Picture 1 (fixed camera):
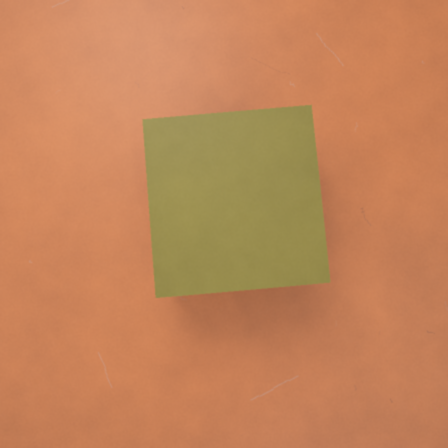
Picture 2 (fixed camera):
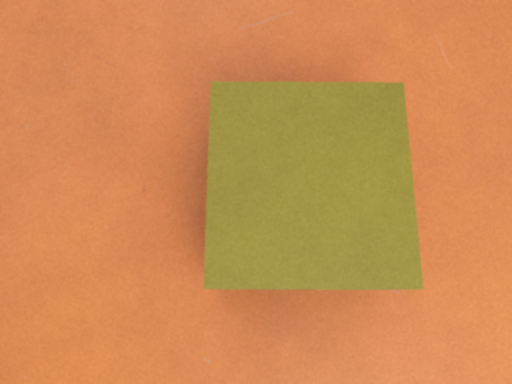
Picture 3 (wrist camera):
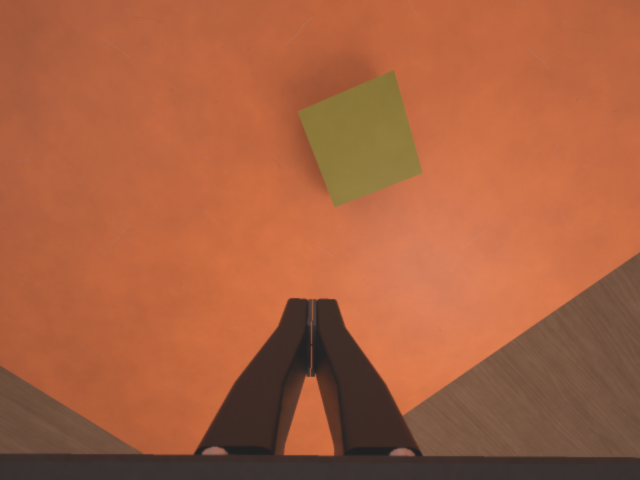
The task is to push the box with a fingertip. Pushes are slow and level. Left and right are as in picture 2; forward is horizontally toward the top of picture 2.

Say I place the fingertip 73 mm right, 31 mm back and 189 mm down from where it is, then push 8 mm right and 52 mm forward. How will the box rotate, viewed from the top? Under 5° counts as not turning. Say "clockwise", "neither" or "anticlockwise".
anticlockwise
